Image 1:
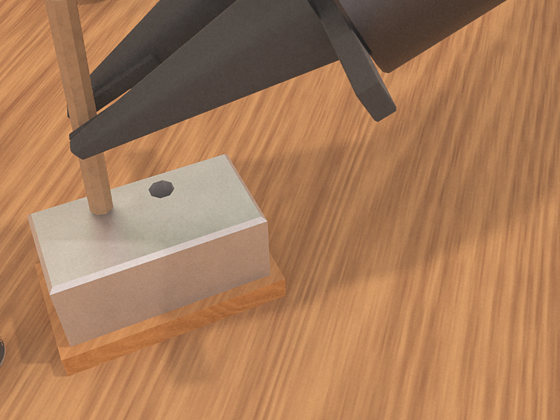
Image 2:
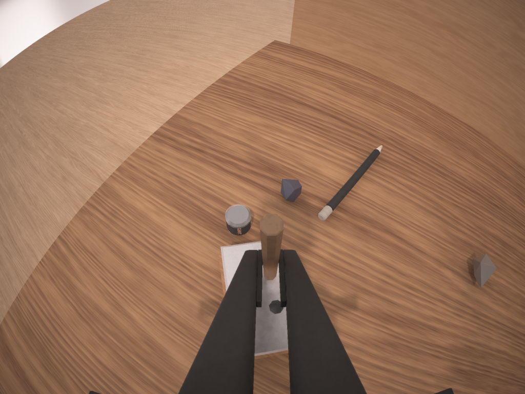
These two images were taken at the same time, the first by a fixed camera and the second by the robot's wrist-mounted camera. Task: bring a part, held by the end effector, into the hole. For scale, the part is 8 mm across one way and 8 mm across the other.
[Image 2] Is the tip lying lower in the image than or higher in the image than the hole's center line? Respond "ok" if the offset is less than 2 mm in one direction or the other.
higher
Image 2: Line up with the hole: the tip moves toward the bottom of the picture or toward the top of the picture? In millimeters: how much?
down, 21.6 mm
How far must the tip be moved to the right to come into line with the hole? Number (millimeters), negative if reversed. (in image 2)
3.8
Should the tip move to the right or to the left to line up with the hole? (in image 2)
right
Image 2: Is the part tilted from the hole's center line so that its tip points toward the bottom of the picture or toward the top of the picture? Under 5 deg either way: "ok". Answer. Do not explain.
ok
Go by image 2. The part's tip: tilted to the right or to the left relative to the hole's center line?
right
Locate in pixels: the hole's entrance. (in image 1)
(161, 189)
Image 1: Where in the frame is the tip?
(101, 206)
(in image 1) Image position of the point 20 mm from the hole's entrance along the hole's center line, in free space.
(153, 146)
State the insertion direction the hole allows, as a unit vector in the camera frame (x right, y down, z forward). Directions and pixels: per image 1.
[0.03, 0.70, 0.72]
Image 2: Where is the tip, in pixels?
(270, 274)
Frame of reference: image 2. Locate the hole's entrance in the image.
(276, 306)
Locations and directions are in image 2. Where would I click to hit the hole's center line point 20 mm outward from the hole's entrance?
(279, 302)
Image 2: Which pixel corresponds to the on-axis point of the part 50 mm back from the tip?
(270, 253)
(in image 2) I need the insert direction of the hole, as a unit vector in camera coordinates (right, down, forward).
[-0.04, 0.53, 0.85]
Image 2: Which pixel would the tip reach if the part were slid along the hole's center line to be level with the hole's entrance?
(270, 274)
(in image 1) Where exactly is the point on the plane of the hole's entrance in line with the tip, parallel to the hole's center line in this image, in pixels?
(101, 207)
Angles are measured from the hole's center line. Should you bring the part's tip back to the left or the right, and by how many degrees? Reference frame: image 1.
The right, 3.3°
